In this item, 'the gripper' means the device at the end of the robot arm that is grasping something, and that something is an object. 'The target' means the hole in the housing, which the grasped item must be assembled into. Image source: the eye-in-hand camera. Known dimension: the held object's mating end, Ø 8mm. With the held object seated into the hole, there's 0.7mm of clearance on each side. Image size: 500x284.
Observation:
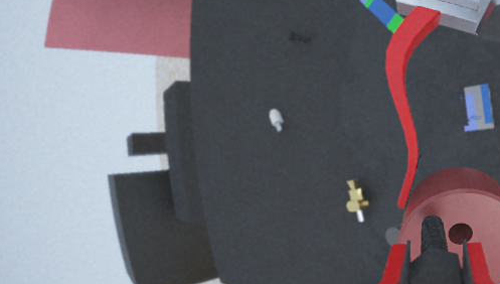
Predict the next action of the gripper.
Tilt the object's back end 3° left and 7° to the far side, pivoting on its tip. Shift the object 10.1 mm right and 7.3 mm to the far side. Then slide it straight in.
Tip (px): (432, 224)
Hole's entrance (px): (460, 233)
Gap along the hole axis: 5.0 mm
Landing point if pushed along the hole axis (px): (432, 219)
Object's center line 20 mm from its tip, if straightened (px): (431, 251)
